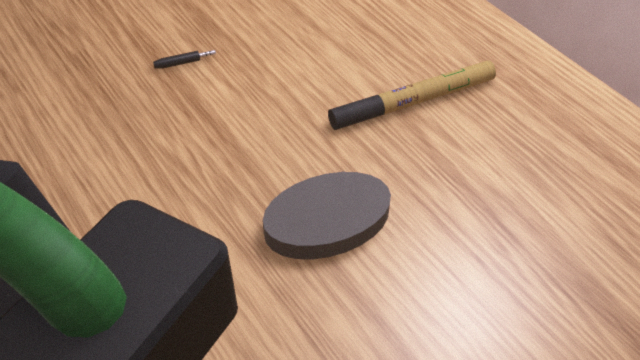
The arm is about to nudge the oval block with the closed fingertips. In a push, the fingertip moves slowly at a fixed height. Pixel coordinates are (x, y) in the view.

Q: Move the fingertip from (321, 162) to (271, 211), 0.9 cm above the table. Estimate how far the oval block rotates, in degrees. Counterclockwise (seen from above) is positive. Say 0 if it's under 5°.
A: 15
